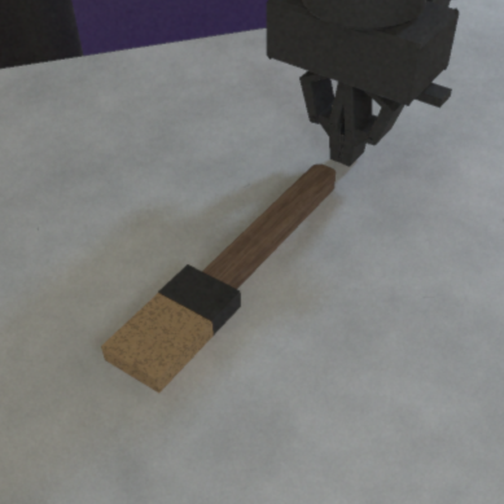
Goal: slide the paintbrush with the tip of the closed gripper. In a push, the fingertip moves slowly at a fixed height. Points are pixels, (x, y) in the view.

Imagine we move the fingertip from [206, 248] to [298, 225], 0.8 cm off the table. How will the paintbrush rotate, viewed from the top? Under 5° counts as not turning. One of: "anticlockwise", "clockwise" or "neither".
clockwise
